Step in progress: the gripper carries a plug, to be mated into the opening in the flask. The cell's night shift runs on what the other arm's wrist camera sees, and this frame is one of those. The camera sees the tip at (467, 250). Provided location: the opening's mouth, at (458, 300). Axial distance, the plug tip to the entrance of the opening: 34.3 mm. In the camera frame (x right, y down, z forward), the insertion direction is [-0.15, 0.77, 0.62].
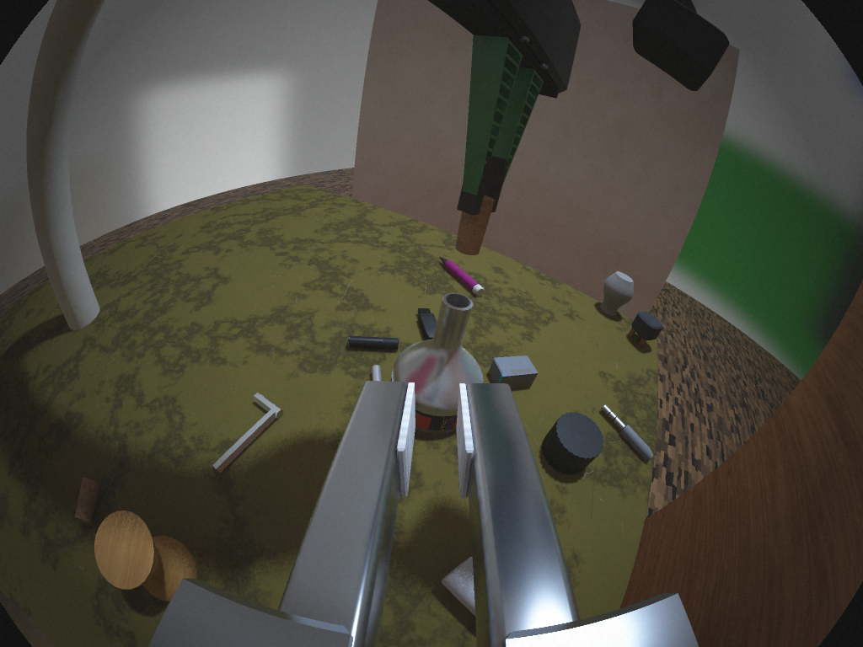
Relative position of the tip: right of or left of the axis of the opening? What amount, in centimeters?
0.2 cm left
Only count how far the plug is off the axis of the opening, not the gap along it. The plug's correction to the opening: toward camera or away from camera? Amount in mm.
Away from camera, 3 mm.
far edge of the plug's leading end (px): (468, 245)
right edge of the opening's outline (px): (470, 303)
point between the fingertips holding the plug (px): (477, 210)
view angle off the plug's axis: 68 degrees
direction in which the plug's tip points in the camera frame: [-0.15, 0.77, 0.62]
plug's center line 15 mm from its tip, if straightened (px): (473, 224)
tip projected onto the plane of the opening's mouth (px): (454, 302)
